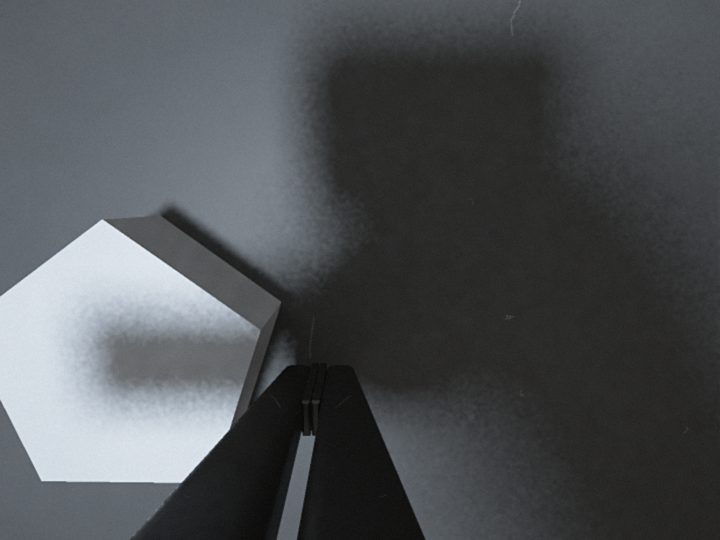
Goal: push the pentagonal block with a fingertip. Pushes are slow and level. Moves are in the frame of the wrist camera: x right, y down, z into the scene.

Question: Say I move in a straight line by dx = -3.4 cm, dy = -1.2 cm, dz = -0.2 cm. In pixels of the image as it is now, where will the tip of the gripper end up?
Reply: (194, 335)

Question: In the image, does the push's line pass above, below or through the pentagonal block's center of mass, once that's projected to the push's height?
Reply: Above it

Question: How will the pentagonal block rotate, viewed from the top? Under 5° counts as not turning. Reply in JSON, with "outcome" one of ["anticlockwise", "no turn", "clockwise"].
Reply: {"outcome": "anticlockwise"}
